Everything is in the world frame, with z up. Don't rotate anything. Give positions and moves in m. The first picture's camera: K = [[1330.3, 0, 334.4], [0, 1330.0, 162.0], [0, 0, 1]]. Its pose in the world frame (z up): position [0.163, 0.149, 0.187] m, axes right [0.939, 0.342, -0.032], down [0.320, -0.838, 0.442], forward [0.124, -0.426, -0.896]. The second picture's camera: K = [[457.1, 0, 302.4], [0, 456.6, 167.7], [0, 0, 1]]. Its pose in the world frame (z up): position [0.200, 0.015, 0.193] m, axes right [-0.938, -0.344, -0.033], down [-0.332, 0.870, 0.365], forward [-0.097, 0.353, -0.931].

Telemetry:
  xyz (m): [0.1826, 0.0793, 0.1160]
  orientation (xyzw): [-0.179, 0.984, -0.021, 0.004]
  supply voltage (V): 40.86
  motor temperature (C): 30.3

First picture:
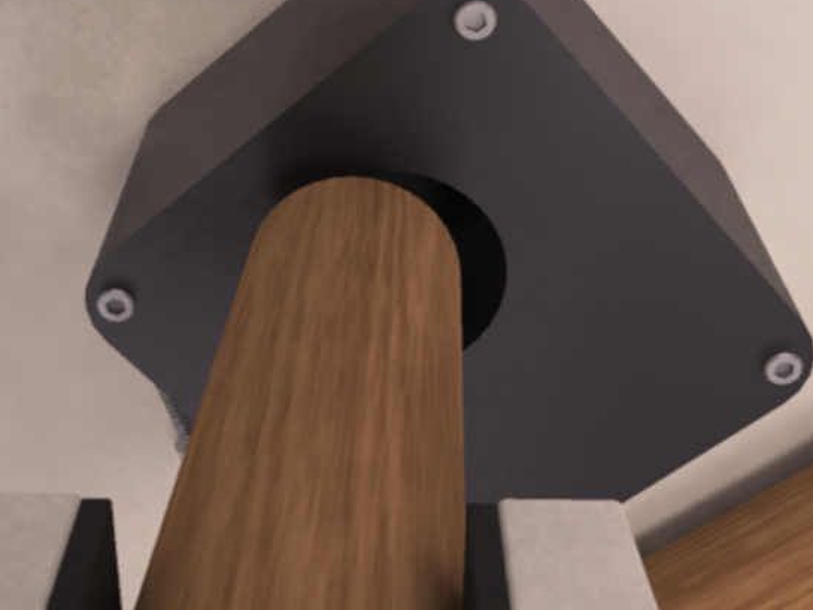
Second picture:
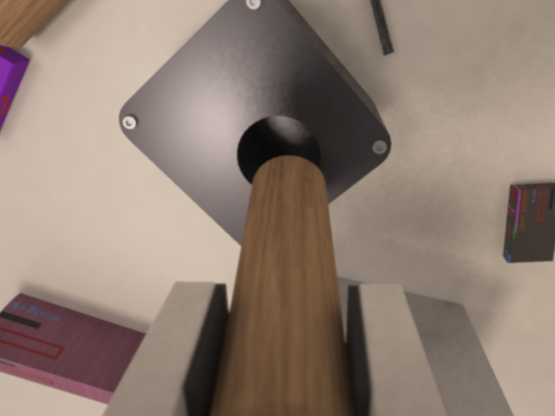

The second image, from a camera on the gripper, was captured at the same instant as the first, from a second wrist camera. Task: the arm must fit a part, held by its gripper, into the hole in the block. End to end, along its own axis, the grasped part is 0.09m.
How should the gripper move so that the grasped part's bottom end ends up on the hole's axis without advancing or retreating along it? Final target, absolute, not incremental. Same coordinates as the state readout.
[0.1888, 0.0743, 0.1160]
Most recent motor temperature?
30.3 C
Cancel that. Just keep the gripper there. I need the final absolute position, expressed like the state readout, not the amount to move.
[0.1826, 0.0793, 0.1160]
